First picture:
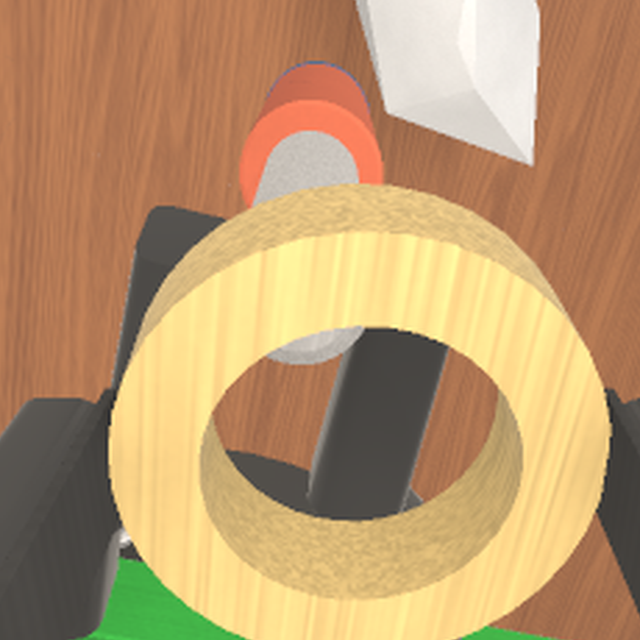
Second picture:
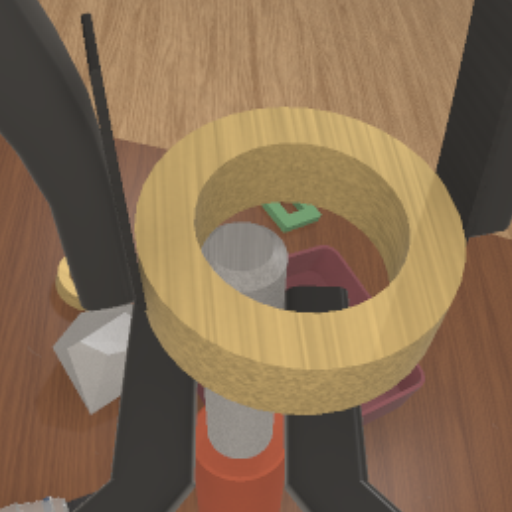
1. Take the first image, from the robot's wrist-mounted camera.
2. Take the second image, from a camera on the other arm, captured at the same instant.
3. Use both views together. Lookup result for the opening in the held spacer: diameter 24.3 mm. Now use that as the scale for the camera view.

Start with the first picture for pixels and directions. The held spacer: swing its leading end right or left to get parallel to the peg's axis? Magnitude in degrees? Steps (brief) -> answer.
Leading end at [355, 404]
10 mm back along its center line: [361, 467]
If it were straight, that would be at [358, 458]
The difference has a component of 3.2 px right
At about 13.17 px/mm, that's 3.2 / 13.17 = 0.2 mm
Its rear end leans asin(0.2 / 10) = 1° that way, so its leading end points left
Final answer: 1 degree right
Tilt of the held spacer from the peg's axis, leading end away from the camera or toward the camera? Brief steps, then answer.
If it were straight, the held spacer would be seen about 24° from end-on
It's seen about 29° from end-on
Its rear end leans 29 - 24 = 5° away from the camera, so its leading end points toward the camera
Final answer: Toward
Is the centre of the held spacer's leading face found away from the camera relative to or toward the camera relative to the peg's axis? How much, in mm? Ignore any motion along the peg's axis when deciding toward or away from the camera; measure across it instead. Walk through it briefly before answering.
The first picture: leading end at [355, 404], peg at [299, 303]
The second picture: leading end at [293, 277], peg at [241, 246]
Let g be the gap along the axis, d the offset away from the first picture's camera, and s the offset to the right in the first picture
s ≈ 4.8 mm
In the first picture it looks 7.9 mm out along the axis: 0.31 g + 0.95 d - 0.09 s = 7.9
In the second picture it looks -3.7 mm out along the axis: 0.66 g - 0.73 d + 0.16 s = -3.7
Solving: g = 2.2 mm, d = 8.1 mm
Final answer: 8.1 mm away
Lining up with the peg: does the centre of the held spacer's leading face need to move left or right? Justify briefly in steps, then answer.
Leading end at [355, 404], peg at [299, 303]
Gap along the axis ≈ 2.1 mm
Pushed straight on, it lands at [354, 394]
Its miss has a component of 56.1 px right
Scale that way ≈ 11.81 px/mm
Offset = 56.1 / 11.81 = 4.8 mm
Final answer: Left
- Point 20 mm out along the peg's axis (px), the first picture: [290, 399]
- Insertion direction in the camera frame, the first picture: [-0.03, -0.48, 0.88]
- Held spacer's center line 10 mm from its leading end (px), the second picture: [302, 226]
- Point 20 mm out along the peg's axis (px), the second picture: [242, 128]
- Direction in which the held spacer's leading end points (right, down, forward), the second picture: [-0.04, 0.50, 0.86]
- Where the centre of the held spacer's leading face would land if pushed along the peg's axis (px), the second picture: [292, 287]
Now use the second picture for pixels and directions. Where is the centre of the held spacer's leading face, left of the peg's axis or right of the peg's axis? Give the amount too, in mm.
6.7 mm right
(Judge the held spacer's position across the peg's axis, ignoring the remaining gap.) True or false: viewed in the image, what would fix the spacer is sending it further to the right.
False
